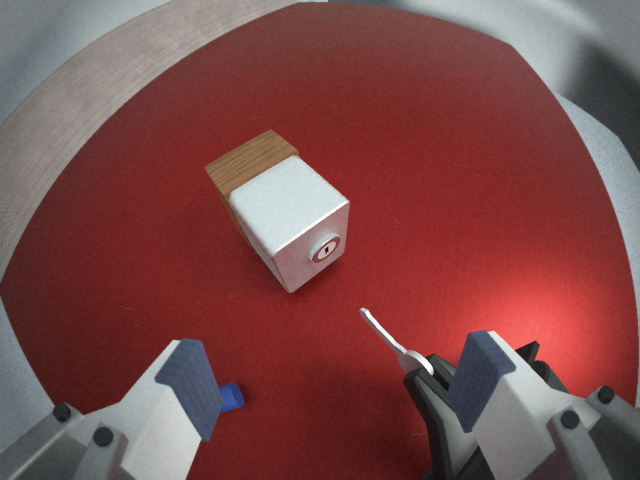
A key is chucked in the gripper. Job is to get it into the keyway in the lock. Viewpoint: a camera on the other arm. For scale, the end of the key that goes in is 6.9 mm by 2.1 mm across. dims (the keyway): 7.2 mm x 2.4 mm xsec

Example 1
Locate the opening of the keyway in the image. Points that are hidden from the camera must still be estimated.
[326, 250]
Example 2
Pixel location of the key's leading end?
[360, 309]
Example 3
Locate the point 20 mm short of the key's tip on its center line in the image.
[387, 337]
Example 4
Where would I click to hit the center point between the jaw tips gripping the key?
[417, 366]
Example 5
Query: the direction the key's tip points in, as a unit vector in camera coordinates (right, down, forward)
[-0.65, -0.67, 0.37]
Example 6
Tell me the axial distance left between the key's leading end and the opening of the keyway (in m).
0.0363
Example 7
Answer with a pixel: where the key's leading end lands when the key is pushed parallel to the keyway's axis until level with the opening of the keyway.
[315, 259]
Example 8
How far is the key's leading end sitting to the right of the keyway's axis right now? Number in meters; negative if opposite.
-0.0079
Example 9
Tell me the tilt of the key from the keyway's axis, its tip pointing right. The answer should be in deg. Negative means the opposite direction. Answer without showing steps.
-1
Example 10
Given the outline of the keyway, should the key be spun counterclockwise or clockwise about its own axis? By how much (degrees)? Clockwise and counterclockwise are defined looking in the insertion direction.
Can't tell exactly from this view: probably between 5 deg clockwise and 29 deg counterclockwise. I'd look again from closer, or from another side.
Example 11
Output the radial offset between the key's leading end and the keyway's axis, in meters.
0.0081
